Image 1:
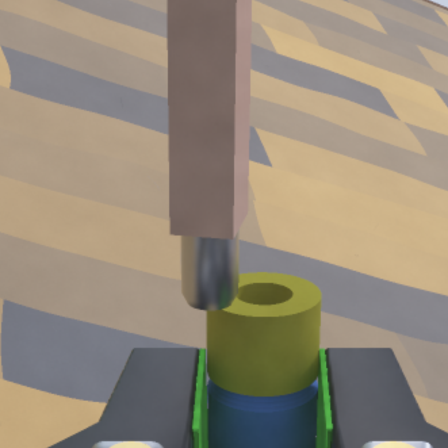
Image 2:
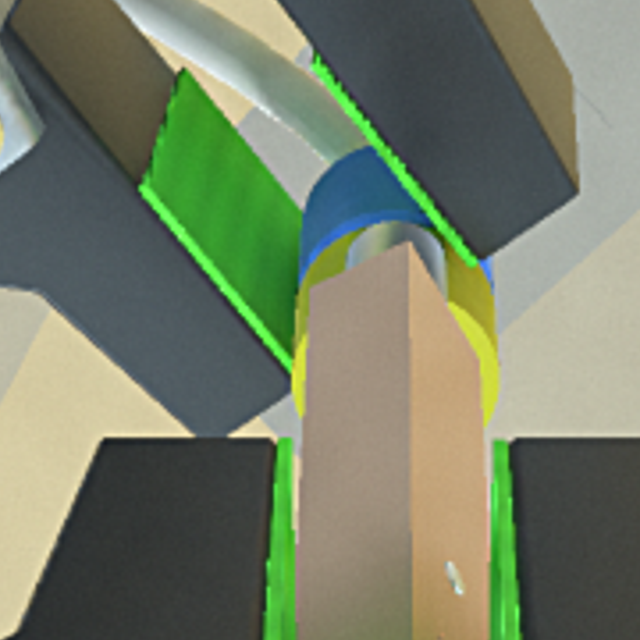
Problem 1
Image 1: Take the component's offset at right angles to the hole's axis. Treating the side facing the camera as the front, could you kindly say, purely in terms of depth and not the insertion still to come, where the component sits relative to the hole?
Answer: In front of it
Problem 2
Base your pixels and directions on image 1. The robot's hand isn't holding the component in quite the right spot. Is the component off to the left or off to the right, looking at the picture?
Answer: It's off to the left.
